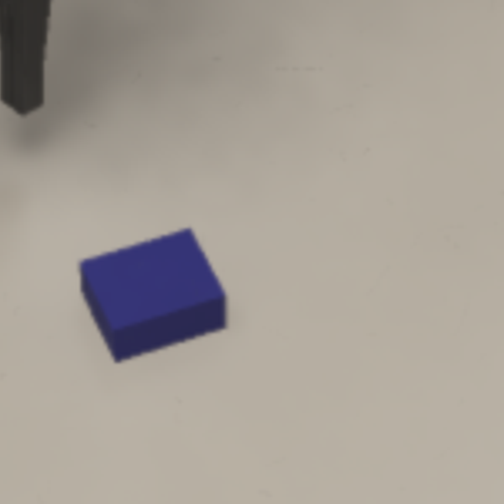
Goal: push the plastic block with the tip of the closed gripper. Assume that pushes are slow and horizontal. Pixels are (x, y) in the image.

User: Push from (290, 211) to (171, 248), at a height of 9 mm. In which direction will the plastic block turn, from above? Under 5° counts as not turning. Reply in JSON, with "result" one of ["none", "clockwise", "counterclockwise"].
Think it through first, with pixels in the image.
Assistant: In the image, it goes mostly left.
The center of mass is at (153, 294). Projected to the push's height, it's at (152, 289).
The push's line passes above the center of mass.
Pushing left, above the center of mass, turns it counterclockwise.
Answer: {"result": "counterclockwise"}
